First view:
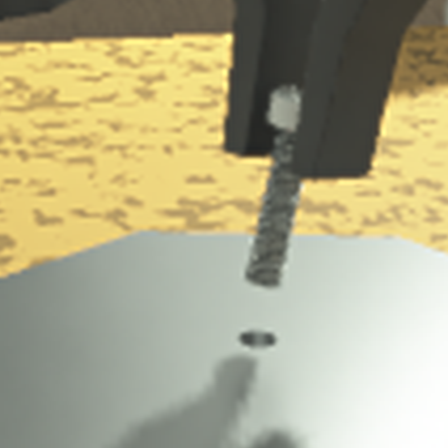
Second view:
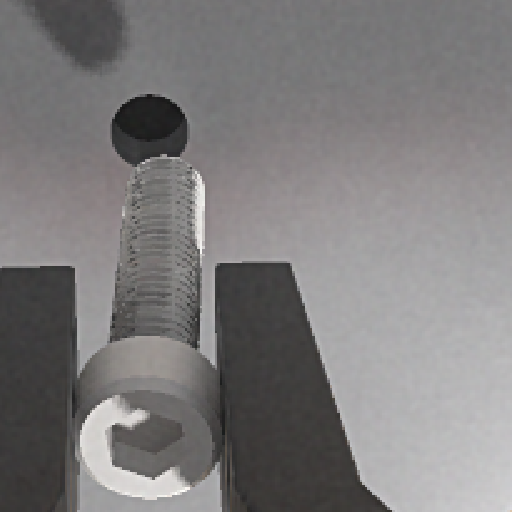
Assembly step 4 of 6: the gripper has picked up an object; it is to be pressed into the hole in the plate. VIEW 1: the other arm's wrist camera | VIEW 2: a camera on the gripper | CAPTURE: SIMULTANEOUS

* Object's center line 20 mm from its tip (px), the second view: (153, 345)
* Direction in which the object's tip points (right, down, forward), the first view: [-0.18, 0.94, 0.29]
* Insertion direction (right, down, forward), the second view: [0.00, -0.24, 0.97]
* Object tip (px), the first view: (261, 283)
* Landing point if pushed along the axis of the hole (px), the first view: (259, 334)
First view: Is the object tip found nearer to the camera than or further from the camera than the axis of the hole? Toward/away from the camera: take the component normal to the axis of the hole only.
Further
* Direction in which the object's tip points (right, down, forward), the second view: [0.06, -0.42, 0.90]
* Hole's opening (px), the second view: (149, 132)
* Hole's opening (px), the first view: (257, 339)
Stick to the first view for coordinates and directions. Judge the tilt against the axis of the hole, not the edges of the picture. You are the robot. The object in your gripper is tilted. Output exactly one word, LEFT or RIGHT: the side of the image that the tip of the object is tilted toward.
LEFT
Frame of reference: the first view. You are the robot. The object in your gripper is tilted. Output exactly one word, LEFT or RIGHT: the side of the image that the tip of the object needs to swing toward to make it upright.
RIGHT
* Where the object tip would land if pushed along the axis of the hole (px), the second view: (163, 150)
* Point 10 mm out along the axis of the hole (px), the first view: (260, 279)
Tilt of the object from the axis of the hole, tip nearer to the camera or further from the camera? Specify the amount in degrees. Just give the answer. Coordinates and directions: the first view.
6° nearer
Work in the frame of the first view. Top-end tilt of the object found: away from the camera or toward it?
The top end is tilted 6° away from the camera.
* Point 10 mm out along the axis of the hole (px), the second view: (151, 174)
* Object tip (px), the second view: (165, 187)
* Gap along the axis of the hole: 8.6 mm
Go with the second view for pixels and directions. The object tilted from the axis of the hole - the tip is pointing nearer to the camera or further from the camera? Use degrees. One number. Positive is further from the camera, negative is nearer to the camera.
-11
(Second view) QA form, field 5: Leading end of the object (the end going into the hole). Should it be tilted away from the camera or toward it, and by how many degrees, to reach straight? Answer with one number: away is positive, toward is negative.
11°
